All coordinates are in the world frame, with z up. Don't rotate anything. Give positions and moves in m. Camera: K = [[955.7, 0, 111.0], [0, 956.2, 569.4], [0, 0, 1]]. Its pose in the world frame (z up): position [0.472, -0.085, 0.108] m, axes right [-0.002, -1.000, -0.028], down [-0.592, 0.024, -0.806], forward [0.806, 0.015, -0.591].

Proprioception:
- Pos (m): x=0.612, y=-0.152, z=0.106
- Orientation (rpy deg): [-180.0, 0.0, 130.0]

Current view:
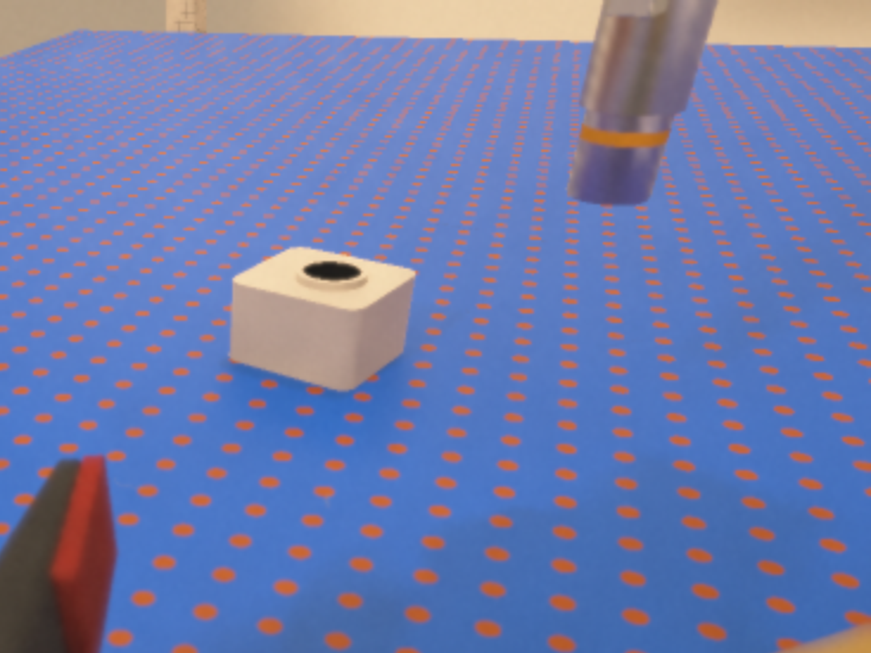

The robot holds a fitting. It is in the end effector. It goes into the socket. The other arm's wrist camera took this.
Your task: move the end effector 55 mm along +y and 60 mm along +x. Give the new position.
x=0.672, y=-0.097, z=0.106
